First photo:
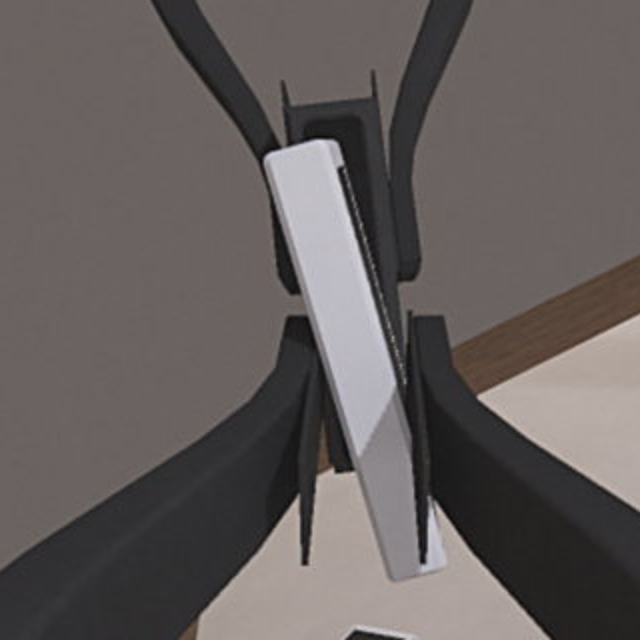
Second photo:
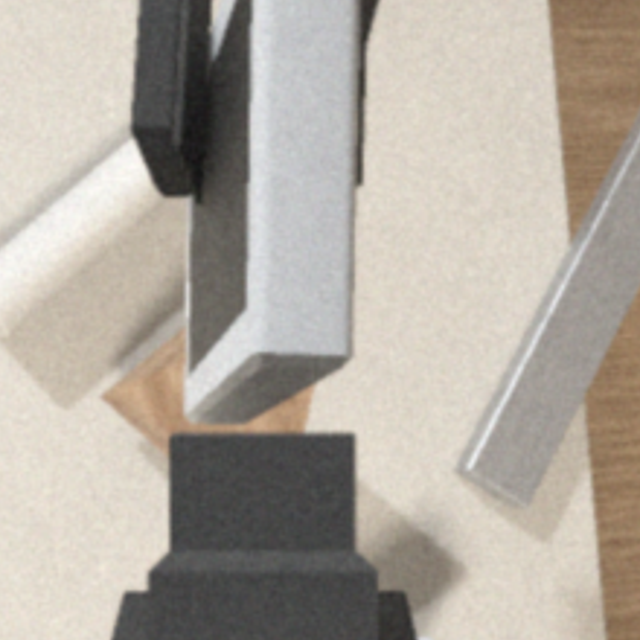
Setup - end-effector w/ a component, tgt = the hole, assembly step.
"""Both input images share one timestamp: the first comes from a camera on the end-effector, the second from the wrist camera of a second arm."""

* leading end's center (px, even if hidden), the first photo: (361, 314)
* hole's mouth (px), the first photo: (351, 295)
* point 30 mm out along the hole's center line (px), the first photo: (351, 327)
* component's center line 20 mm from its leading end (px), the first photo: (360, 340)
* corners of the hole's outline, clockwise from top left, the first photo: (300, 122), (359, 116), (399, 456), (344, 463)
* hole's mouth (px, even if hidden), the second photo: (264, 454)
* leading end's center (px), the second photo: (251, 401)
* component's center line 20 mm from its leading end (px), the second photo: (255, 201)
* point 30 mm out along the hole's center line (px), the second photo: (264, 147)
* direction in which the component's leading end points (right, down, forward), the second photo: [-0.02, 1.00, 0.02]
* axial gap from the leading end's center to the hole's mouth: 5.4 mm
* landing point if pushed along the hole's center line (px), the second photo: (251, 455)
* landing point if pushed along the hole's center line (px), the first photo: (361, 309)
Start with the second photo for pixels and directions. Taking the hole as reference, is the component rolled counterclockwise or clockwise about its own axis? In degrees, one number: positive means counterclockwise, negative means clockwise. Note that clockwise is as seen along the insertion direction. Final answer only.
+9
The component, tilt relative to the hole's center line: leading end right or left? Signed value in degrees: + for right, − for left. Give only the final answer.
-1
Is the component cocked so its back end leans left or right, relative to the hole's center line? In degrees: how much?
1° right
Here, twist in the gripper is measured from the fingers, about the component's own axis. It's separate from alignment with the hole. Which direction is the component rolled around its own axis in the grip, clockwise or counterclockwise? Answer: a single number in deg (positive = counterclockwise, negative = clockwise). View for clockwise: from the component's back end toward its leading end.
+16
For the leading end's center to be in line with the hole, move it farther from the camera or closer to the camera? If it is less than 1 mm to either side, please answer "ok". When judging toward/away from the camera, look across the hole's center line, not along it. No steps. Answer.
closer
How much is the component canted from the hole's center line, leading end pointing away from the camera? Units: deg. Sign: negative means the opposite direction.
0
